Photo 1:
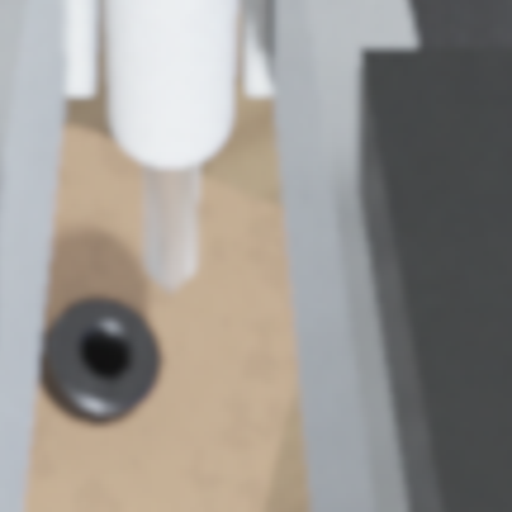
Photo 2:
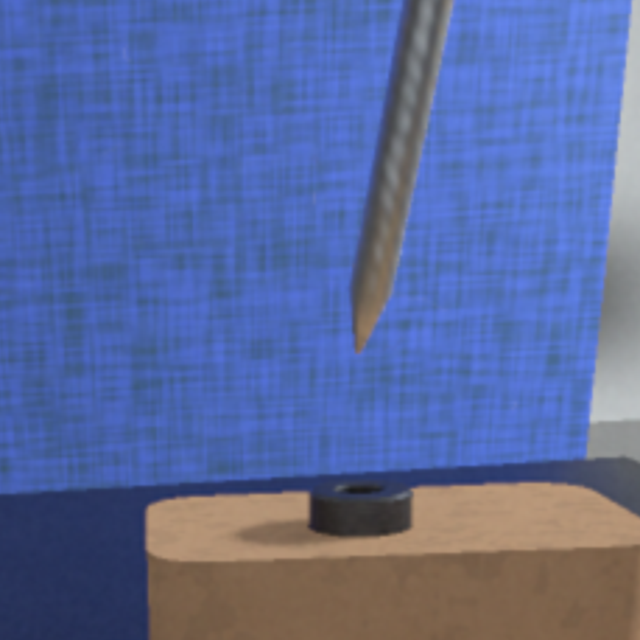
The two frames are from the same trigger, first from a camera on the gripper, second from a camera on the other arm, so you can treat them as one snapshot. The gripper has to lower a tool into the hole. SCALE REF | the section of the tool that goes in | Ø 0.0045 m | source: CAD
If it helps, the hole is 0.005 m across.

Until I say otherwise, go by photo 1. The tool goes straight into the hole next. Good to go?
Not yet. Swing the tool's top 19.2 degrees to the right, pivoting on its tip. Move the tool 1 mm to the left. Then push it straight in.
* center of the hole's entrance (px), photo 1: x=106, y=351
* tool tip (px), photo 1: x=171, y=290
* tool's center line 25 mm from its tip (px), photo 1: x=170, y=169
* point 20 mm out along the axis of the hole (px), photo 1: x=178, y=265
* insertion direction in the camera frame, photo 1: [-0.33, 0.53, 0.78]
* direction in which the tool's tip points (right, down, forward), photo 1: [0.00, 0.54, 0.84]
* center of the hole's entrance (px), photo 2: x=360, y=488
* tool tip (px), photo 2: x=357, y=352
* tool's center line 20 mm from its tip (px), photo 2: x=397, y=152
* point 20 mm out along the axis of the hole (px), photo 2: x=367, y=296
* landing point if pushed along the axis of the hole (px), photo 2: x=353, y=486
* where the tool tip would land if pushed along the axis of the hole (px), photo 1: x=120, y=350
